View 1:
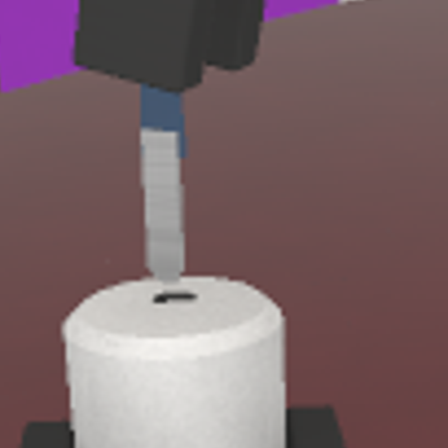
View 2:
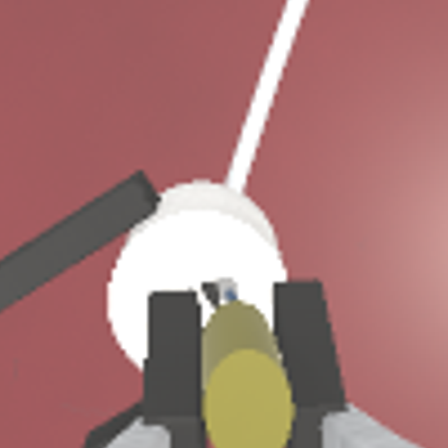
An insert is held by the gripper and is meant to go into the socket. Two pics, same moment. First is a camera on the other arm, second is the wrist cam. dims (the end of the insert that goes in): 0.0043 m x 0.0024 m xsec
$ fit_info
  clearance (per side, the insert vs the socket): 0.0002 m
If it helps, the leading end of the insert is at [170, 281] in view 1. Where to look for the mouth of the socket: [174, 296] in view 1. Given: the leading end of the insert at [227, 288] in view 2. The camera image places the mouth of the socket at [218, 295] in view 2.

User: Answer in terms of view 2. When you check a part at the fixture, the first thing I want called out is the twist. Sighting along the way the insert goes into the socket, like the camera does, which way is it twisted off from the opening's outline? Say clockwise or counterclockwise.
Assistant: clockwise
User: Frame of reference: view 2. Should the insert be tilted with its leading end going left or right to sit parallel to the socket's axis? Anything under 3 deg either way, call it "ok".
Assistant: ok
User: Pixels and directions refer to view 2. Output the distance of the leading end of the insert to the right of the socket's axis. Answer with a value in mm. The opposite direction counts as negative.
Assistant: 1.1
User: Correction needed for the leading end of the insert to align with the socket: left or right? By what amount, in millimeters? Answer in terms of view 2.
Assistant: Left, 1.1 mm
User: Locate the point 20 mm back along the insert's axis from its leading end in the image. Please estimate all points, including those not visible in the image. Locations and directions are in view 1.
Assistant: [161, 104]
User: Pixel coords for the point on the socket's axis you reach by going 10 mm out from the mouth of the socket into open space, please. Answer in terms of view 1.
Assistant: [168, 209]
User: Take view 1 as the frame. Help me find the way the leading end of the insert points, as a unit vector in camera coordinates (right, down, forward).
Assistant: [0.06, 0.90, 0.44]
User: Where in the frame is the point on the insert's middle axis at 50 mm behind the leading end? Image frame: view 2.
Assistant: [244, 388]
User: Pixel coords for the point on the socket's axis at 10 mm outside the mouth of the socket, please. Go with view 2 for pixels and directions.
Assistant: [218, 310]
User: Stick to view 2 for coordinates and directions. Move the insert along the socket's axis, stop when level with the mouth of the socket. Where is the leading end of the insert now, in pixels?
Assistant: [227, 286]
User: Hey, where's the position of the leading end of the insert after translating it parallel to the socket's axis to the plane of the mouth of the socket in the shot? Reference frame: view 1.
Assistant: [170, 292]
